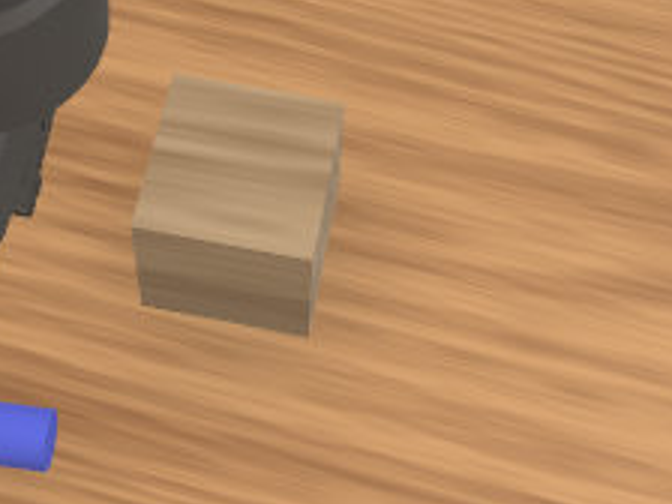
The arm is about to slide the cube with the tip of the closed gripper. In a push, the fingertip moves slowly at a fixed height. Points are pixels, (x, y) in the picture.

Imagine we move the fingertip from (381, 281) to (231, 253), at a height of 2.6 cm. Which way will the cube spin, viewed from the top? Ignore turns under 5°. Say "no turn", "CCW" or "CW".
CW

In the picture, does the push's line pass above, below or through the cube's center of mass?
Below it

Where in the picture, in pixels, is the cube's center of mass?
(241, 206)
